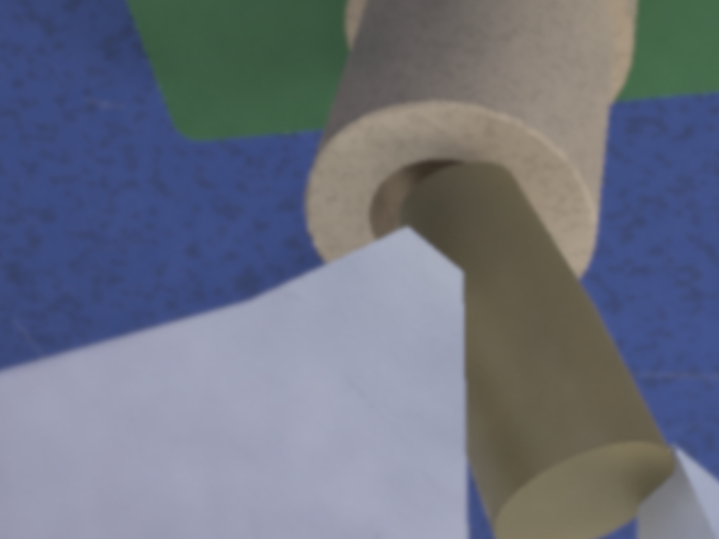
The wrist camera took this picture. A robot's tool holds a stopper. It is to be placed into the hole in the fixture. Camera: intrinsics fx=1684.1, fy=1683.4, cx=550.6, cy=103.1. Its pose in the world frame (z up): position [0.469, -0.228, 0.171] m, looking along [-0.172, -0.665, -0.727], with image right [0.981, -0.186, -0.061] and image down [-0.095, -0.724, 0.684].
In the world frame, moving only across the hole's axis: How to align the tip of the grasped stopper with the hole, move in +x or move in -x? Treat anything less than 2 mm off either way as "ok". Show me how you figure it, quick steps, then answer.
Move right ≈ -0.4 mm, along [0.93, -0.36, 0.05]
Move away from the camera ≈ 6.0 mm, along [-0.36, -0.92, 0.13]
x: -0.4 × 0.93 + 6.0 × -0.36 = -2.5 mm
Answer: -x
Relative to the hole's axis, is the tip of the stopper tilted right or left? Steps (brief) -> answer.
Tip at [457, 205]
30 mm back along its center line: [578, 484]
If it were straight, that would be at [405, 451]
The difference has a component of 179.9 px right
At about 12.76 px/mm, that's 179.9 / 12.76 = 14.1 mm
Its tail end leans asin(14.1 / 30) = 28° that way, so its tip points left
Answer: left
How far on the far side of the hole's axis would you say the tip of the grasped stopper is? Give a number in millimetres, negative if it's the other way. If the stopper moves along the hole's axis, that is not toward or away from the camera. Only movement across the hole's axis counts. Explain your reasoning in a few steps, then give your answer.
Tip at [457, 205], hole at [449, 223]
Gap along the axis ≈ 4.3 mm
Pushed straight in, it lands at [463, 175]
Its miss has a component of 49.3 px toward the camera
Scale that way ≈ 8.21 px/mm
Offset = 49.3 / 8.21 = 6.0 mm
Answer: -6.0
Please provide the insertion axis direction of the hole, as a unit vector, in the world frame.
[0.00, -0.14, -0.99]
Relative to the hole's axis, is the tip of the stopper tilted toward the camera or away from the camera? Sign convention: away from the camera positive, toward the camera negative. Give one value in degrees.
-9
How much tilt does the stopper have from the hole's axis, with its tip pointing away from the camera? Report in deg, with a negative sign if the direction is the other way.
-9
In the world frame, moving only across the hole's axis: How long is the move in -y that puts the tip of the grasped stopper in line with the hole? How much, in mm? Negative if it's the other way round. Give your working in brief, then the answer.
Move right ≈ -0.4 mm, along [0.93, -0.36, 0.05]
Move away from the camera ≈ 6.0 mm, along [-0.36, -0.92, 0.13]
y: -0.4 × -0.36 + 6.0 × -0.92 = -5.4 mm
Answer: 5.4
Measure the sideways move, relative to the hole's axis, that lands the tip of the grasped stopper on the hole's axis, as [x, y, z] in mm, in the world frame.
[-2.5, -5.4, 0.7]
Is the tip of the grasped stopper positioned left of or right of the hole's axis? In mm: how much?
0.4 mm right
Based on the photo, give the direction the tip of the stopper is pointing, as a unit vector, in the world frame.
[-0.39, 0.17, -0.90]
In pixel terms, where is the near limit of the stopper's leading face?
[470, 161]
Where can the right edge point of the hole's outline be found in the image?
[528, 239]
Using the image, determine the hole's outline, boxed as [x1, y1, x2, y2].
[369, 158, 529, 284]
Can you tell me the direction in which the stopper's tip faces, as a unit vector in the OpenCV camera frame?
[-0.36, -0.71, 0.61]
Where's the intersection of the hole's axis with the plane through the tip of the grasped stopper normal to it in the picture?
[443, 252]
